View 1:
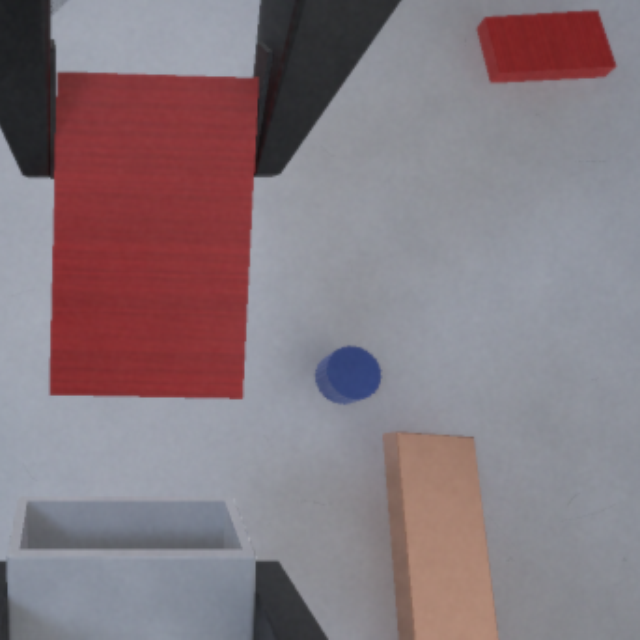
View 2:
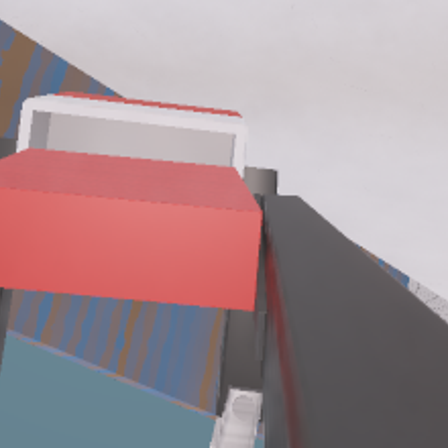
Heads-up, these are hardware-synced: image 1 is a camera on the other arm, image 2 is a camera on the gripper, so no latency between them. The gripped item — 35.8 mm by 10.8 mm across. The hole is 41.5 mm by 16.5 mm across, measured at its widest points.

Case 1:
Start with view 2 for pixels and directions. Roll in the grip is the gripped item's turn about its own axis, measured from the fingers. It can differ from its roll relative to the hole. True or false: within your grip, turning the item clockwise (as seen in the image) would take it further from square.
True
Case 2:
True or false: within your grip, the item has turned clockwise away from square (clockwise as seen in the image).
True
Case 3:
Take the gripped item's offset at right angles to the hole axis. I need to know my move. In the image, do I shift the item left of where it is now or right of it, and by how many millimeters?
Left of it, 2.4 mm
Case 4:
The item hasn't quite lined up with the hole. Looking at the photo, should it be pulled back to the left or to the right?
It should be pulled back to the left.
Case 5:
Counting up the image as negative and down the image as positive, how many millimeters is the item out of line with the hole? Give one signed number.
+1.6 mm
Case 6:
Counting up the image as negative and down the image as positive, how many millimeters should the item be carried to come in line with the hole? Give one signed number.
-1.6 mm
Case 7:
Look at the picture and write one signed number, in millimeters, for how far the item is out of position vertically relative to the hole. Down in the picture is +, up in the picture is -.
+1.6 mm
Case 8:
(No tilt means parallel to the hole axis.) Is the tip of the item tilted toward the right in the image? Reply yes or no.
no
